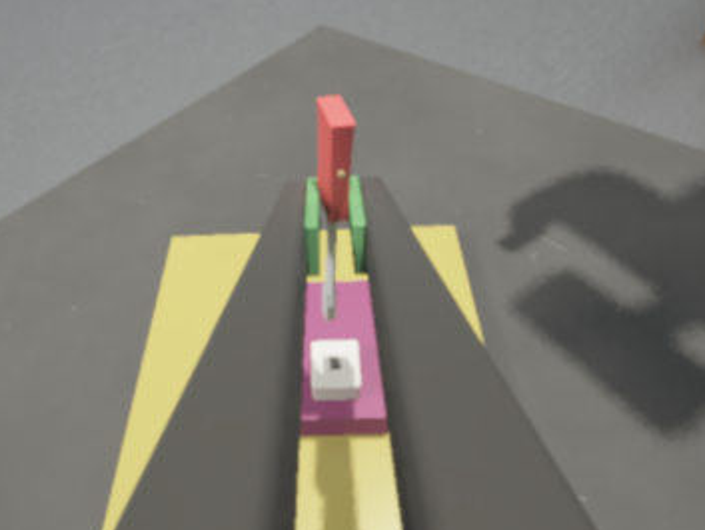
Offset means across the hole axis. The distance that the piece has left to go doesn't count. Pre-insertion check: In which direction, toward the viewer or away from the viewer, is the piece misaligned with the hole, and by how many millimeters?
Toward the viewer, 2 mm

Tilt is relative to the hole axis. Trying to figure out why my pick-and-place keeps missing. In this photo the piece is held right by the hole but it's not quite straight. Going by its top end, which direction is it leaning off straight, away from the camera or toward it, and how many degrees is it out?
Away from the camera, 6°

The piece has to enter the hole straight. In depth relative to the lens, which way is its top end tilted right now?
Away from the lens

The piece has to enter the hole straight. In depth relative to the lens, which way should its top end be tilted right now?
Toward the lens

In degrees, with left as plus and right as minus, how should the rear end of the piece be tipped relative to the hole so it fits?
+4°

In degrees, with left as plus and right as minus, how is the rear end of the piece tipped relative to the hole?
-4°
